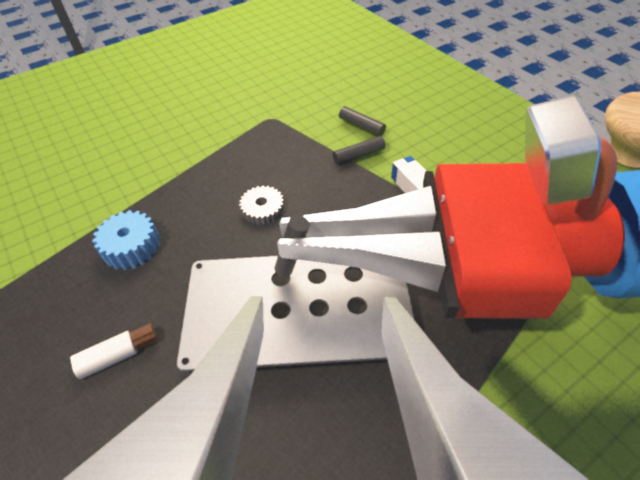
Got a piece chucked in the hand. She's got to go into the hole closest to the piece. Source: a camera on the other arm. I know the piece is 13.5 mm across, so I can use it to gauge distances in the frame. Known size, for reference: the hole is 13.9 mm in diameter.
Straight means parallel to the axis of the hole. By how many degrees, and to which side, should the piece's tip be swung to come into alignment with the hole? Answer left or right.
16 degrees, right

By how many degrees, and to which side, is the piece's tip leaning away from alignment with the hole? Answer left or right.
16 degrees, left

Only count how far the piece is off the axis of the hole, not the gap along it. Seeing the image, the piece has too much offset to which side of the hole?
The right

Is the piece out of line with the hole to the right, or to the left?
right
